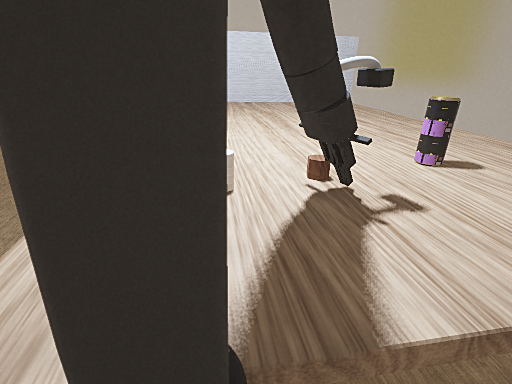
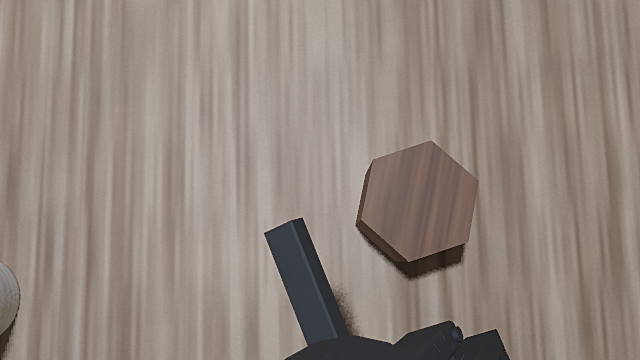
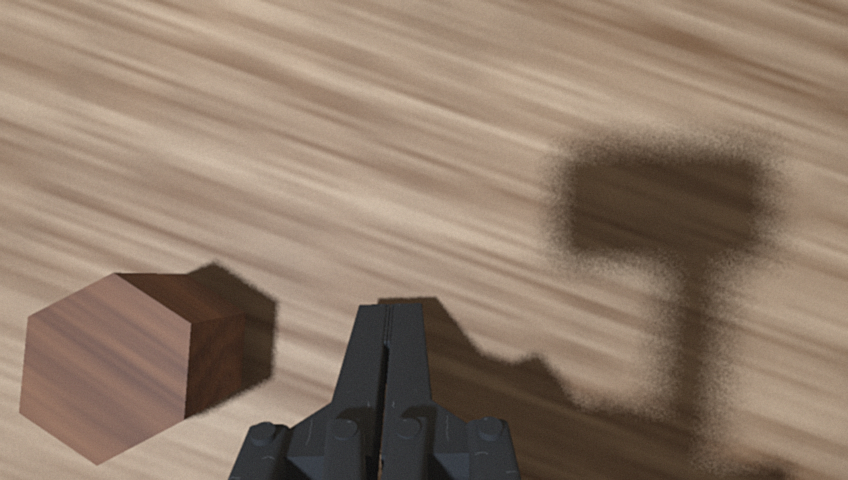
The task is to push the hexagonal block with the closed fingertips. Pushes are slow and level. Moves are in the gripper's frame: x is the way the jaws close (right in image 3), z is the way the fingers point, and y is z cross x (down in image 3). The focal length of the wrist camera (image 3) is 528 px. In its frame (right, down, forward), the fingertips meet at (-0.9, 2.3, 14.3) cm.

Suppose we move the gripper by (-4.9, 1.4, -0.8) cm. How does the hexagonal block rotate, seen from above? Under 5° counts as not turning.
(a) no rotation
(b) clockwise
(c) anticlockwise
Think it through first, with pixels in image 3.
The push goes from (391, 323) to (210, 387).
In image 3, it goes mostly left.
The center of mass is at (147, 356). Projected to the push's height, it's at (163, 351).
The push's line passes below the center of mass.
Pushing left, below the center of mass, turns it clockwise.
Answer: b
